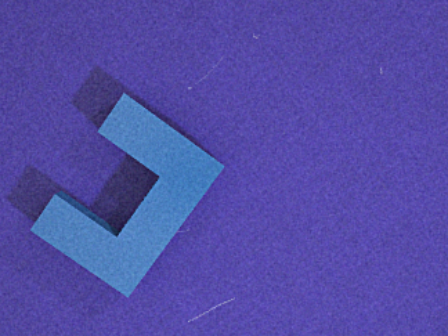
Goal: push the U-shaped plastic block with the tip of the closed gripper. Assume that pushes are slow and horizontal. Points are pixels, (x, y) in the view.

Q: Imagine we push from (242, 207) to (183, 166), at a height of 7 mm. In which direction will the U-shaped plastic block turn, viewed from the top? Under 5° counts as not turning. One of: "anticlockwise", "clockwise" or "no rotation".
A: anticlockwise
